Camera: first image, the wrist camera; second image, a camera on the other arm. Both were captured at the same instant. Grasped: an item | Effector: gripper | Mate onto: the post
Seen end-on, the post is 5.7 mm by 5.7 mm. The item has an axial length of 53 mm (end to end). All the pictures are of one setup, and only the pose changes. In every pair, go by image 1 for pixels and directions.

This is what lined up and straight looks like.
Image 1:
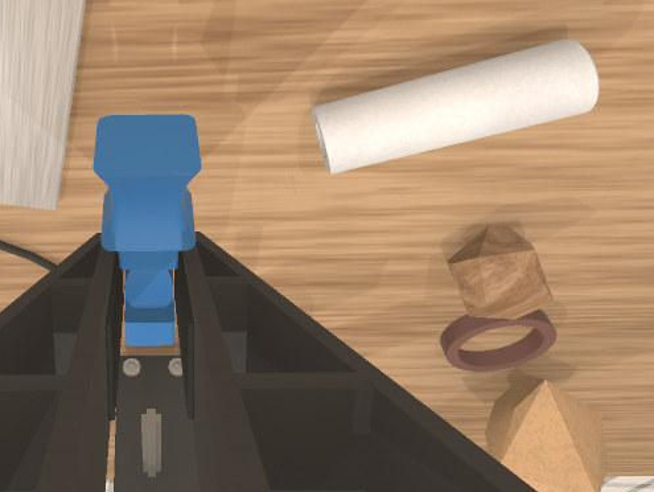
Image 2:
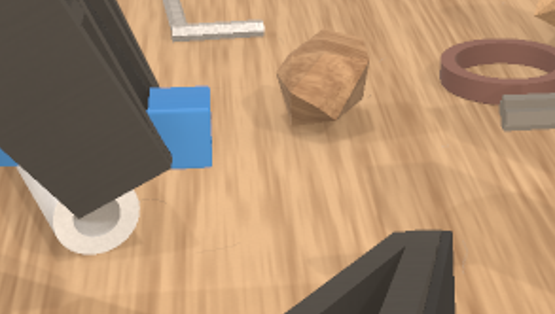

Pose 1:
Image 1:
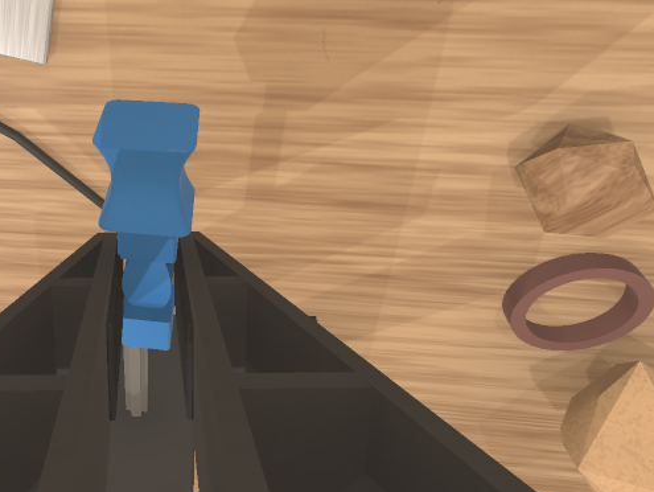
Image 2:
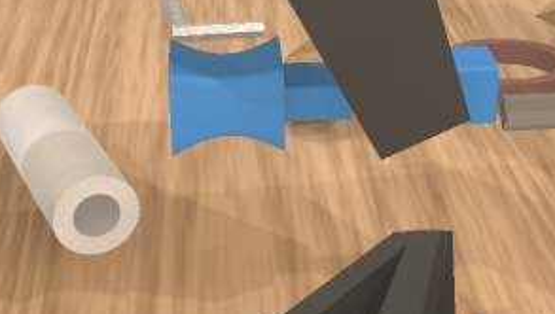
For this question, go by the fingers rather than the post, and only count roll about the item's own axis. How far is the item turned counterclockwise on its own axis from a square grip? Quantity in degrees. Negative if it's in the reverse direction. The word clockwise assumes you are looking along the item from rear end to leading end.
-8
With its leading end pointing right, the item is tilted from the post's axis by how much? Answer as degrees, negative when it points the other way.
0
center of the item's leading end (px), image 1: [148, 328]
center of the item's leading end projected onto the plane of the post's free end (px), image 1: [148, 332]
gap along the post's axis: 1.4 mm

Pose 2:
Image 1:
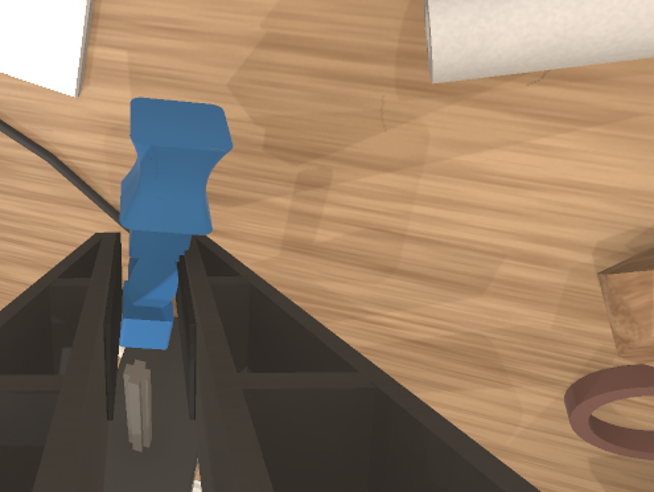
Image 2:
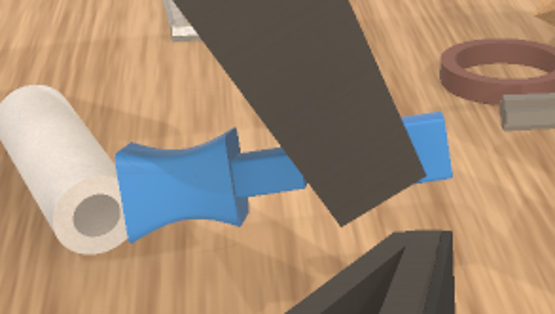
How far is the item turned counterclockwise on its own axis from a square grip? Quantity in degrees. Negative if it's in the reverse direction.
0
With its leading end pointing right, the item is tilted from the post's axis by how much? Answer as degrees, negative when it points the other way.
-8
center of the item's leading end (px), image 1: [142, 329]
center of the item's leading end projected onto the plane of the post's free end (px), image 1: [143, 351]
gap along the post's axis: 9.5 mm

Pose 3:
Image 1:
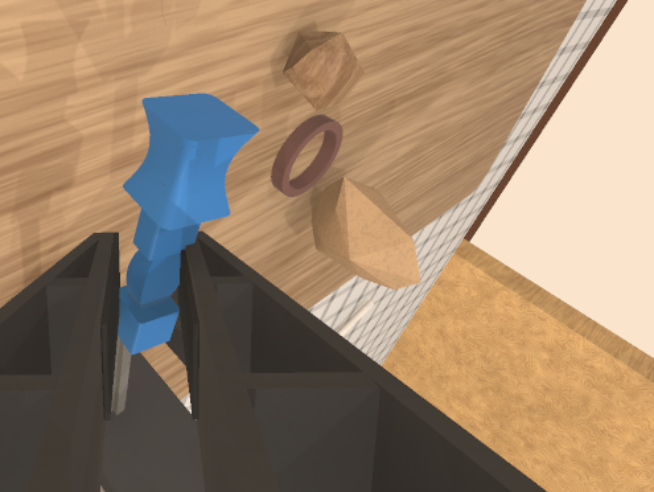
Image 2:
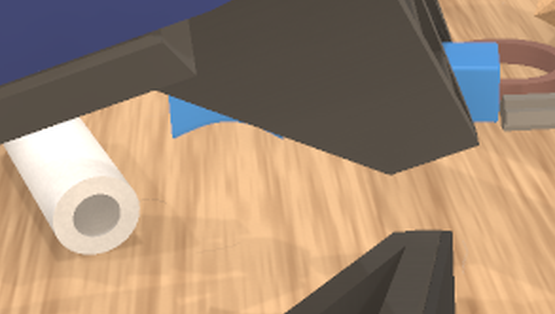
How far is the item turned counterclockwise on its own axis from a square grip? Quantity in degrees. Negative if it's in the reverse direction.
33
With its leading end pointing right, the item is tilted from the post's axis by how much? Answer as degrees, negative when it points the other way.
-7
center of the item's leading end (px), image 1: [138, 330]
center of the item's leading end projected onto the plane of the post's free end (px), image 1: [138, 333]
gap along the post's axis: 1.1 mm

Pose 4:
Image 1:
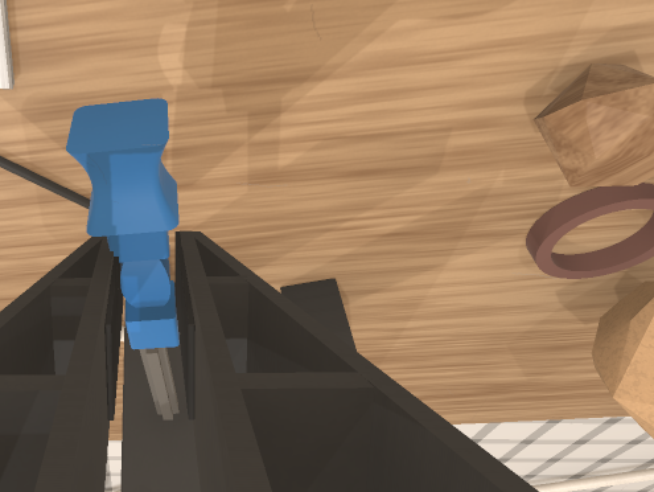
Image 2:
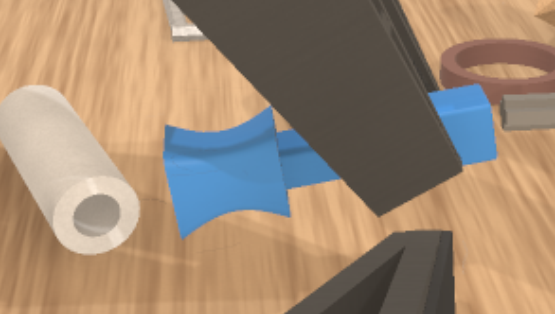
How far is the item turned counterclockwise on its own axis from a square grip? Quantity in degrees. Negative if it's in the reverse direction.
-1
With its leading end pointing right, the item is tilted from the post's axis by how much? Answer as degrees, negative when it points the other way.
-2
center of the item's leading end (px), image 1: [155, 328]
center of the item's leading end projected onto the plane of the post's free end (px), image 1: [156, 333]
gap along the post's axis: 2.2 mm
